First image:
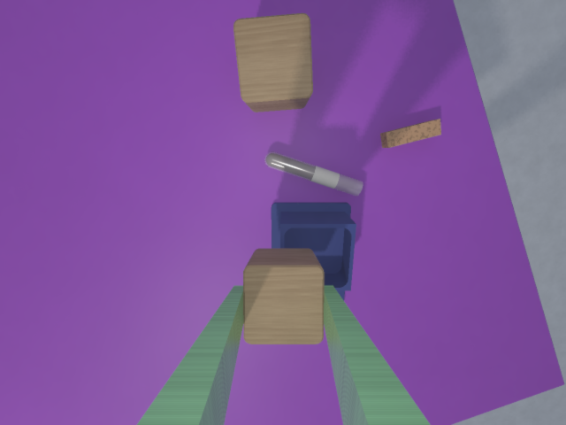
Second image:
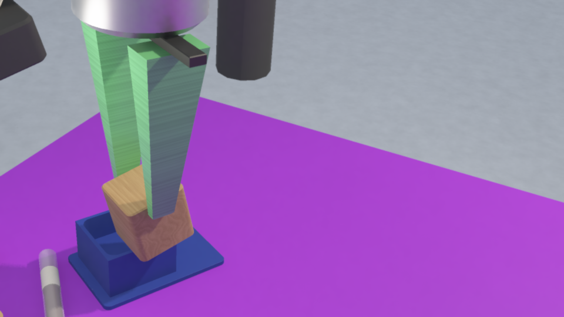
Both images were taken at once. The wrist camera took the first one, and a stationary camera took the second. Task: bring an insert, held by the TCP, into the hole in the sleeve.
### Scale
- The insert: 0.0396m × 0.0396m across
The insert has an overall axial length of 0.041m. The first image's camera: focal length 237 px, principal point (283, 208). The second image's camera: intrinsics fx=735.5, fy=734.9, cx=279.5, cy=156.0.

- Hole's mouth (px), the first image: (316, 258)
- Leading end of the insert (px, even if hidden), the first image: (283, 277)
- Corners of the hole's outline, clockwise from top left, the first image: (284, 227), (352, 227), (347, 287), (284, 287)
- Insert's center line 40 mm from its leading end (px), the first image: (283, 304)
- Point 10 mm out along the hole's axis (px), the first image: (319, 266)
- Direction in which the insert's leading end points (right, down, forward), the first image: [0.00, -0.04, 1.00]
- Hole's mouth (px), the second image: (125, 228)
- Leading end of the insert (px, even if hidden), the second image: (155, 232)
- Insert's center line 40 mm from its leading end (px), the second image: (142, 187)
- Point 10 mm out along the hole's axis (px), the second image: (125, 216)
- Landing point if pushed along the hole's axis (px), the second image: (155, 241)
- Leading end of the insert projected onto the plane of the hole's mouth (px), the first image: (283, 272)
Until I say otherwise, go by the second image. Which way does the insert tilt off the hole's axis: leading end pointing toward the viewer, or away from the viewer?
Away
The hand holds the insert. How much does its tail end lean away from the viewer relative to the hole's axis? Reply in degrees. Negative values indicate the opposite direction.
-6
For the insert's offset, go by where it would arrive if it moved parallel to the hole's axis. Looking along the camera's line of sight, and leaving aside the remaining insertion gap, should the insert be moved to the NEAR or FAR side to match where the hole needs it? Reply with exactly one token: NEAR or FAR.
FAR
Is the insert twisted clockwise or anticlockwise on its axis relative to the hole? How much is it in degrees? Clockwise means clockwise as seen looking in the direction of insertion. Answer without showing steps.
0 deg
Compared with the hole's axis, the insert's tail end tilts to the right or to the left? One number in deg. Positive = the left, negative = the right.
11
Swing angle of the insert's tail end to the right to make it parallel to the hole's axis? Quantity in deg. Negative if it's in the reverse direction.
11
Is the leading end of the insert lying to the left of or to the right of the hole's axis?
Right
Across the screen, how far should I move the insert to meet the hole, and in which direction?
19 mm to the left
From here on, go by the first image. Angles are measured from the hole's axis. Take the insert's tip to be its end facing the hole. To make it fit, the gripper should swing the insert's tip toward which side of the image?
Right
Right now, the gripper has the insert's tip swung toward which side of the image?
Left
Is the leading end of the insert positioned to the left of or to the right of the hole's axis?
Left
